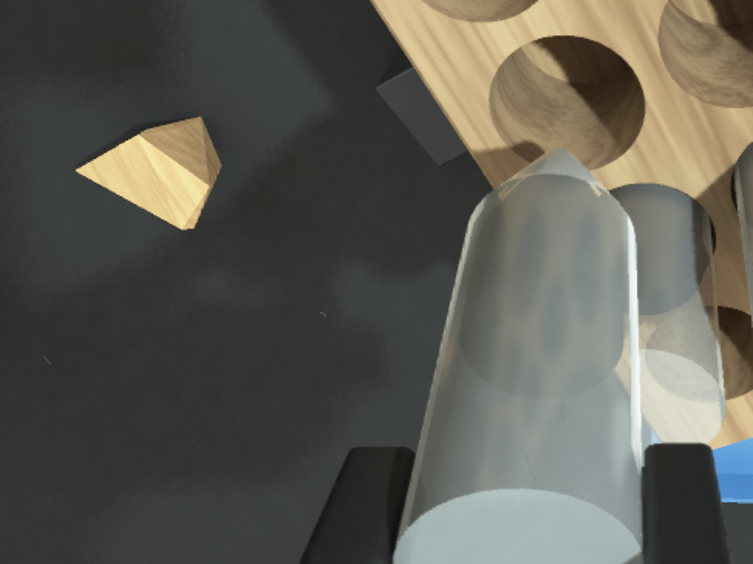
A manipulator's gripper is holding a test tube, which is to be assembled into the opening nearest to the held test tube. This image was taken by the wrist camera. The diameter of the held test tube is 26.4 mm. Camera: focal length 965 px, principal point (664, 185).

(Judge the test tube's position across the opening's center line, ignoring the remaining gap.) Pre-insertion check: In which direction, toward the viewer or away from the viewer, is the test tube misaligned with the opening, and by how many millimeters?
Away from the viewer, 6.7 mm

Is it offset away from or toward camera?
Away

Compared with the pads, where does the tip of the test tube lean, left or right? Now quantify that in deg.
1.9 degrees left

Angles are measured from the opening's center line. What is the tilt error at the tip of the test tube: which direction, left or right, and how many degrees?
Left, 1.9°

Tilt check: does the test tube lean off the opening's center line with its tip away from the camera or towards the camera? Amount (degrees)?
0.4 degrees away

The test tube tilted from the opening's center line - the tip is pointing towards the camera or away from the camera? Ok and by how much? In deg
0.4 degrees away

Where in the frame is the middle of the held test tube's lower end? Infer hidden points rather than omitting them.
(559, 164)

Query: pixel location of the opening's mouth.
(567, 106)

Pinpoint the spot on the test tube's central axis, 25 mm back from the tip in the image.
(550, 249)

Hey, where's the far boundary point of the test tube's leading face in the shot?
(556, 180)

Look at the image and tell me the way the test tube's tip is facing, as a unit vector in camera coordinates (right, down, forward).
[-0.04, -0.55, 0.84]

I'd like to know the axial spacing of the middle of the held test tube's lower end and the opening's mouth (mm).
9.1

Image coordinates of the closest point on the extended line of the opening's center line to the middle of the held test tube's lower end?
(563, 132)

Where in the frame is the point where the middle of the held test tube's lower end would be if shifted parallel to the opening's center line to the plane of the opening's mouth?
(563, 138)
